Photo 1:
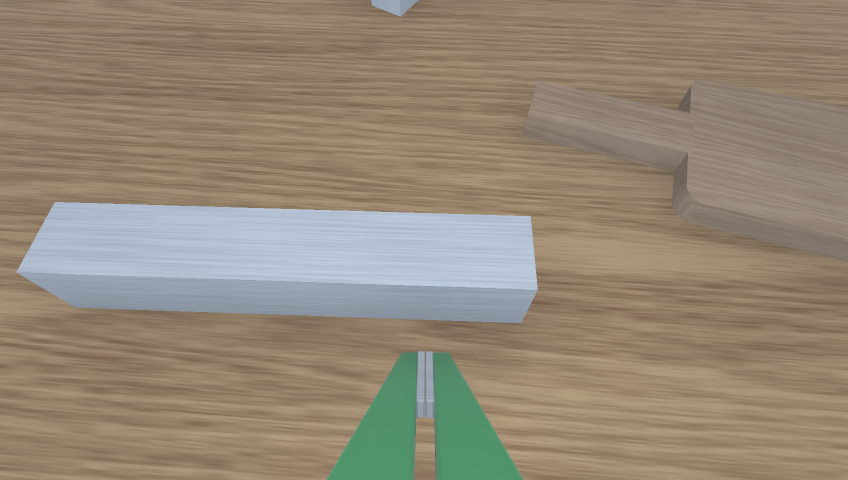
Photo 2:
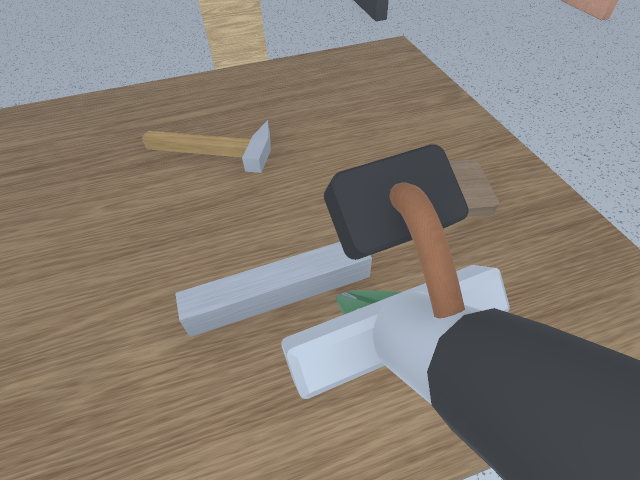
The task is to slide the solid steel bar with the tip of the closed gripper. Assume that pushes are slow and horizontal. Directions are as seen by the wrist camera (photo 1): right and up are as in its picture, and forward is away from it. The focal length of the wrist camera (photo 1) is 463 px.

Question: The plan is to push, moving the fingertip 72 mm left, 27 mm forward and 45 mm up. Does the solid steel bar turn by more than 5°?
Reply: No
